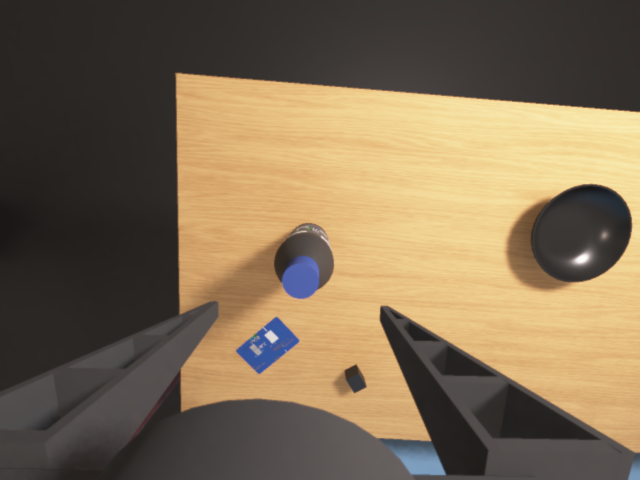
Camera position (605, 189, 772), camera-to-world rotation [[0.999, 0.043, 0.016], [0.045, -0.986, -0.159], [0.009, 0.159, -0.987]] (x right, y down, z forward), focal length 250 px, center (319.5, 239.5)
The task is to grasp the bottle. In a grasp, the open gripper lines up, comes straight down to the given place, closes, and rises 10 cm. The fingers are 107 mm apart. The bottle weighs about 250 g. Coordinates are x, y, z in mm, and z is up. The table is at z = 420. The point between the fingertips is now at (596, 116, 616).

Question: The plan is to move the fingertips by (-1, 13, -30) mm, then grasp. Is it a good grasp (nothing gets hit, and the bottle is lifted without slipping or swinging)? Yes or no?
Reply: Yes
